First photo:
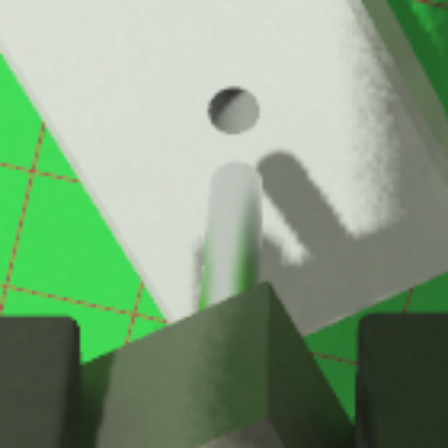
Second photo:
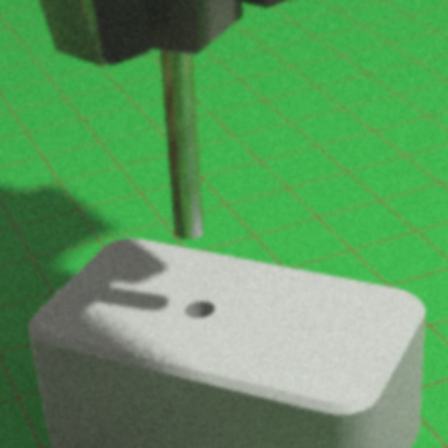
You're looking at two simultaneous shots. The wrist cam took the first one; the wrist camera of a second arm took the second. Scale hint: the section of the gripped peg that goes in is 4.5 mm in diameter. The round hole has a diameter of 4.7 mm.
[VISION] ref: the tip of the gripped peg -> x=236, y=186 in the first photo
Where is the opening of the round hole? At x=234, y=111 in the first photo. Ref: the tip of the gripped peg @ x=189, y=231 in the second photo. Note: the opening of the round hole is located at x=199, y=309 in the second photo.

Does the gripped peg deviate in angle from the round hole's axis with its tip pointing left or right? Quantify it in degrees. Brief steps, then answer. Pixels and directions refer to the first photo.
Tip at x=236, y=186
30 mm back along its center line: x=224, y=395
If it were straight, that would be at x=235, y=395
The difference has a component of 11.0 px left
At about 15.2 px/mm, that's 11.0 / 15.2 = 0.7 mm
Its back end leans asin(0.7 / 30) = 1° that way, so its tip points right
=> 1 degree right
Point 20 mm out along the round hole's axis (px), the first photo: x=233, y=216
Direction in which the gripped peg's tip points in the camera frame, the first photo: [0.03, -0.32, 0.95]
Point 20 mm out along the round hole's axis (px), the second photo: x=189, y=194
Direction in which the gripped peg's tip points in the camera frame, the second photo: [0.08, 0.82, 0.57]
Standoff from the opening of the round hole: 13.7 mm
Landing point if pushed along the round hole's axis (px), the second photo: x=196, y=308
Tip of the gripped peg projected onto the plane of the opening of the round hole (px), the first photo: x=236, y=117

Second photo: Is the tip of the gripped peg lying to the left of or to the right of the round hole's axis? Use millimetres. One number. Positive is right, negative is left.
-0.5

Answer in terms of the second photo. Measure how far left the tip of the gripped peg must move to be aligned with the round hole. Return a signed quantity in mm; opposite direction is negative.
-0.5

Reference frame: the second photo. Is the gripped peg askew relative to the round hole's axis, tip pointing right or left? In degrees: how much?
1 degree left
